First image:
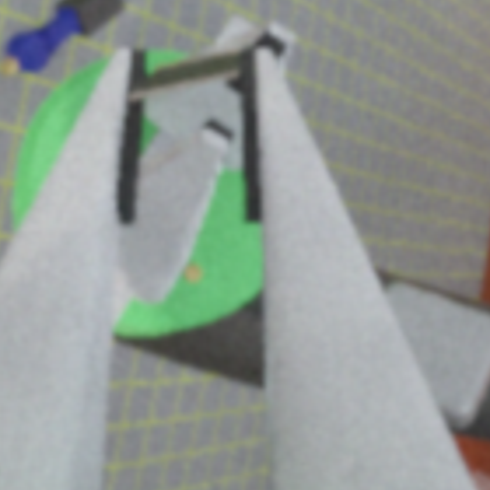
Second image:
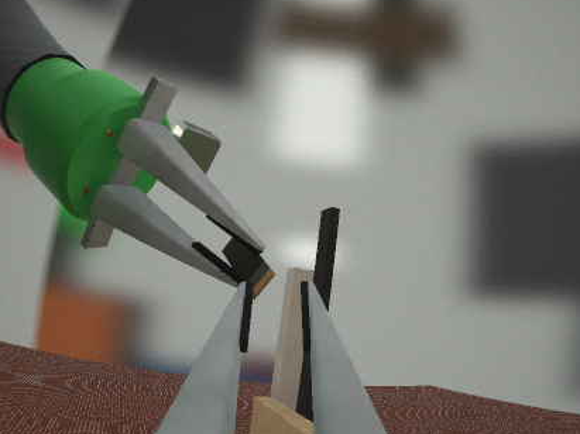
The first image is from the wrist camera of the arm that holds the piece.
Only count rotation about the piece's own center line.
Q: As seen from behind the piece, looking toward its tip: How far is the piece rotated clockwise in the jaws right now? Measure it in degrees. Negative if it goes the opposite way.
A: -12
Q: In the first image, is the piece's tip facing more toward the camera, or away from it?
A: away
